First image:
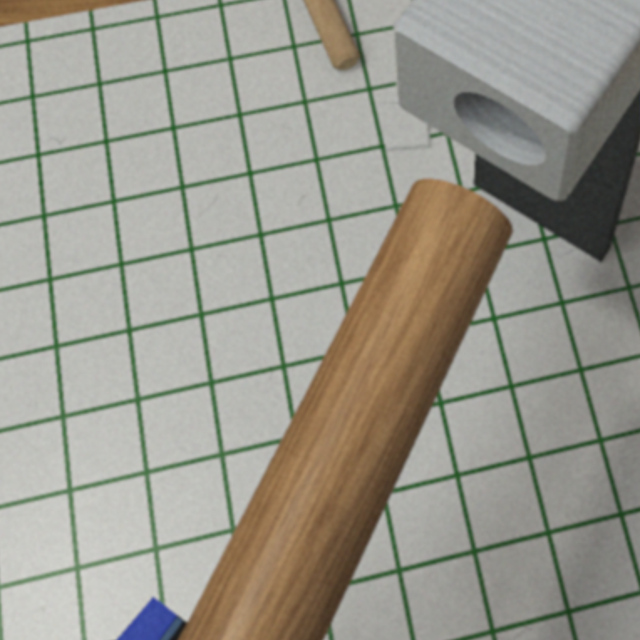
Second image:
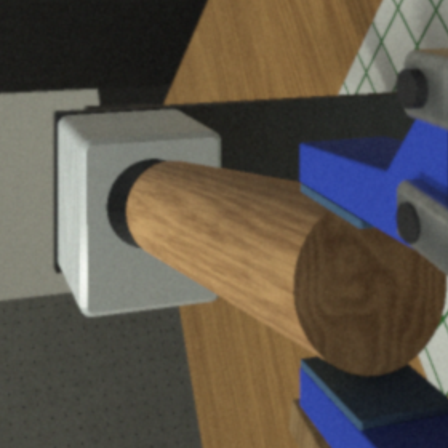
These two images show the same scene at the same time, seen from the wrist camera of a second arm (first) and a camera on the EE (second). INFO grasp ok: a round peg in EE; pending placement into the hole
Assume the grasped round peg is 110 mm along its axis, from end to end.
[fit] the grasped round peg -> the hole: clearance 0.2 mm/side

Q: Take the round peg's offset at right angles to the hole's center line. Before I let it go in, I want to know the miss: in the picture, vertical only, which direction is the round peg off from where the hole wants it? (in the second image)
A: Up
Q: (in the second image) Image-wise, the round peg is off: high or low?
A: High
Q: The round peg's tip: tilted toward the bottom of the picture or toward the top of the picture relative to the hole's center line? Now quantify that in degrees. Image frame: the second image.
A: Down, 9°
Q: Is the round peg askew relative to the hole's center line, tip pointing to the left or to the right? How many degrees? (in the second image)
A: 0°
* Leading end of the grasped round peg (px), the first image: x=462, y=210
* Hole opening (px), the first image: x=499, y=129
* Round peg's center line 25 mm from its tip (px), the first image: x=413, y=309
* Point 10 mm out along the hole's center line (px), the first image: x=475, y=162
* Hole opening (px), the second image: x=150, y=203
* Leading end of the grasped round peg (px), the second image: x=173, y=209
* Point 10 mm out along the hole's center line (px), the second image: x=159, y=213
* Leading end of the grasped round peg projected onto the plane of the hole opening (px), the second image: x=153, y=189
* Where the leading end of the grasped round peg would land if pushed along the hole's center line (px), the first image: x=513, y=138
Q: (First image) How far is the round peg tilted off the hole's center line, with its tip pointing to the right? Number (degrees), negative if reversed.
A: -9
